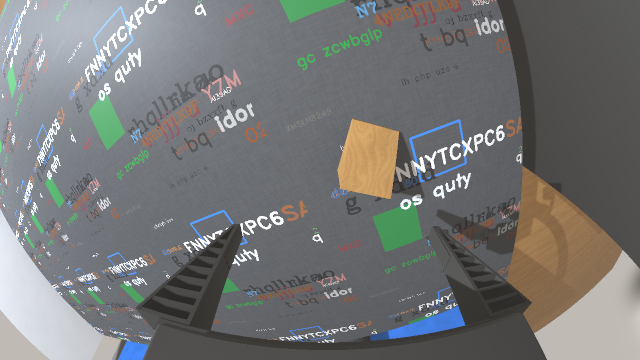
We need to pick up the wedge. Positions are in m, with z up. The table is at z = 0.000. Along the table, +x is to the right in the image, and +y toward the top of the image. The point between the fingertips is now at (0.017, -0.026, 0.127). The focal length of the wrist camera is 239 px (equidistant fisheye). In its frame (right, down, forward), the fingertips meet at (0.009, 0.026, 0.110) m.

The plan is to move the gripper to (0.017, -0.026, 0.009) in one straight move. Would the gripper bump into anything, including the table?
Yes.
